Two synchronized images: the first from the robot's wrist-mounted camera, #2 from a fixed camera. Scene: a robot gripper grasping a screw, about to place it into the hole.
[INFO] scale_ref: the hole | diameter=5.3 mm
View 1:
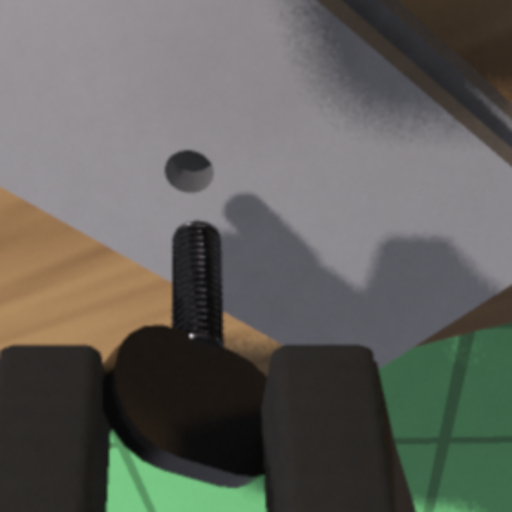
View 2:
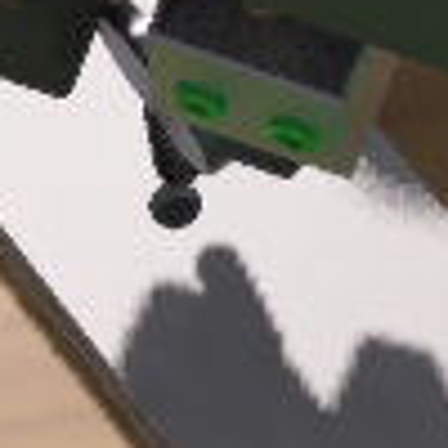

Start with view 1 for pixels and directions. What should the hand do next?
Tilt the screw's rear end 6° left and 4° closer to the camera, pivoting on its tip. Shift the screw 2 mm left. Then slide it straight in.
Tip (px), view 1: [196, 237]
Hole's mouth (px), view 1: [189, 172]
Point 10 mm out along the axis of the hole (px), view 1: [179, 236]
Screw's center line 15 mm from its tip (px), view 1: [197, 361]
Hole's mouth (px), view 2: [175, 205]
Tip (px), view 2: [178, 163]
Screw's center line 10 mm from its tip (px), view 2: [171, 125]
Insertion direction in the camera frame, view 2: [0.02, 0.28, 0.96]
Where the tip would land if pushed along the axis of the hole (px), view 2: [192, 210]
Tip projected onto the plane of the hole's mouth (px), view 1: [205, 172]

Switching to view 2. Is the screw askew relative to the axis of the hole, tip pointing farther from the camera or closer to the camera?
Farther

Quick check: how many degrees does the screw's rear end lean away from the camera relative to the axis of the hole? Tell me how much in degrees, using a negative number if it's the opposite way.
-7
